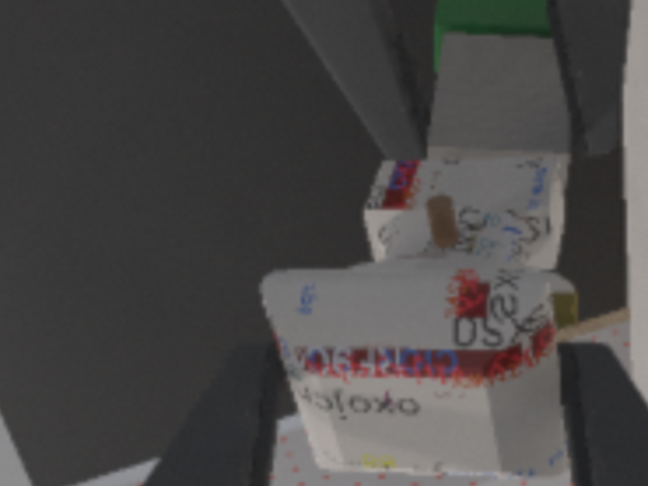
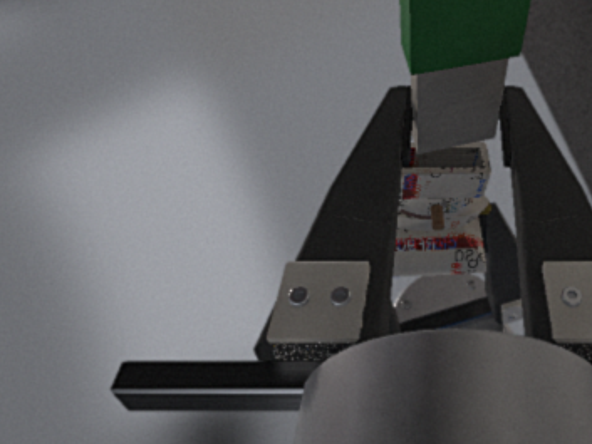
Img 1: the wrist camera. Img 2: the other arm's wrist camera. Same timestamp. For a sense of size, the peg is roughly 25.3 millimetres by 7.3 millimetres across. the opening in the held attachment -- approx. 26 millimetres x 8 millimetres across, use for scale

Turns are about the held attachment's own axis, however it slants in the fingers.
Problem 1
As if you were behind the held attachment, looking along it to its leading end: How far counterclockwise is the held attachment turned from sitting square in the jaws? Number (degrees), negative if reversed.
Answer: +9
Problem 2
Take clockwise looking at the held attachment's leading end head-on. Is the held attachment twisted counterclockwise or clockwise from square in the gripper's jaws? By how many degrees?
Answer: Clockwise, 9°
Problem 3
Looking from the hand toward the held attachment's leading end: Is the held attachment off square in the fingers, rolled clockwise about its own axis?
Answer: No
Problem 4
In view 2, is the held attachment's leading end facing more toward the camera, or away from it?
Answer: Toward
